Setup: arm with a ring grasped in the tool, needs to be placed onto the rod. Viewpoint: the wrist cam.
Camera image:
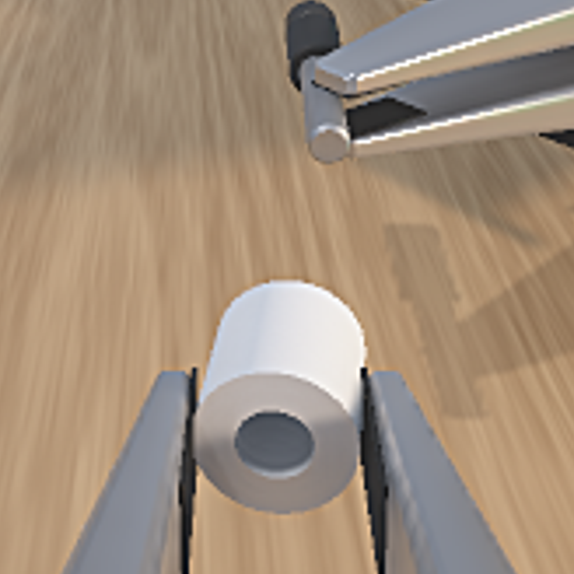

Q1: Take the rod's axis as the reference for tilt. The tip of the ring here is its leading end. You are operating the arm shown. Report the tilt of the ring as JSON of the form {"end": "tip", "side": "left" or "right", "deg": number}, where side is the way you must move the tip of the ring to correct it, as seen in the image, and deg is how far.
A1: {"end": "tip", "side": "left", "deg": 7}

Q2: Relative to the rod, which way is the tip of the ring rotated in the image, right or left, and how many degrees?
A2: Right, 7 degrees

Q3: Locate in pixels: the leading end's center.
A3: (290, 344)

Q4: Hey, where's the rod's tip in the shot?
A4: (329, 146)

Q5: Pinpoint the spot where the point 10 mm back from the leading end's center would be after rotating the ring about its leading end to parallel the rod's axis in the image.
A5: (293, 392)

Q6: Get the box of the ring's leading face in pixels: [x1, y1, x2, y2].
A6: [218, 280, 364, 406]

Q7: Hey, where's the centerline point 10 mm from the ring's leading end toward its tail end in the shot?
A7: (283, 392)

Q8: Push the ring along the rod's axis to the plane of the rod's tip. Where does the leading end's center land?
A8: (281, 156)

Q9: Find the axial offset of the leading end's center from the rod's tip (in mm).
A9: 59.1

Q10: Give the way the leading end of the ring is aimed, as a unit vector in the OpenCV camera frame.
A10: [0.13, -0.33, 0.94]
